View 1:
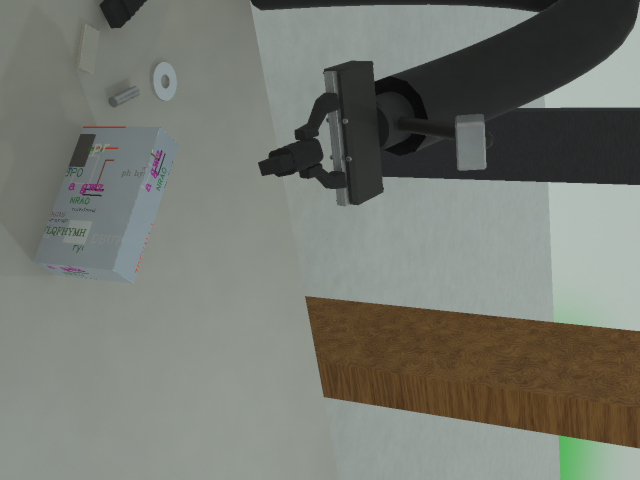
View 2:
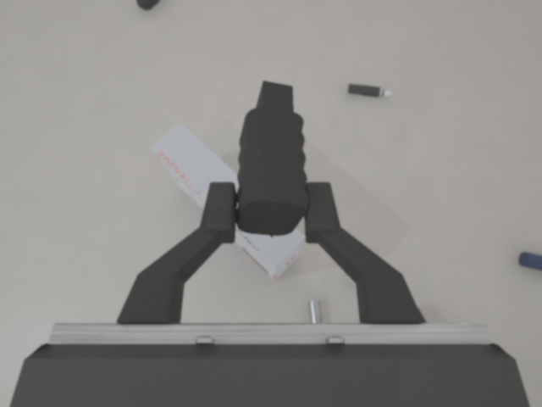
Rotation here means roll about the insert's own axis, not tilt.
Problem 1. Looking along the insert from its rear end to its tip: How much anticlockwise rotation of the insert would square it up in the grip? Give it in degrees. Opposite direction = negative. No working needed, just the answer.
13
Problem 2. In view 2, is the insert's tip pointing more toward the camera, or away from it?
away
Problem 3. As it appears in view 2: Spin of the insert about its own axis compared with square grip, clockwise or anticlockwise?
clockwise
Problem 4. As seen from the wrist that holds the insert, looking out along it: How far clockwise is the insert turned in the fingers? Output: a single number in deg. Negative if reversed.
13
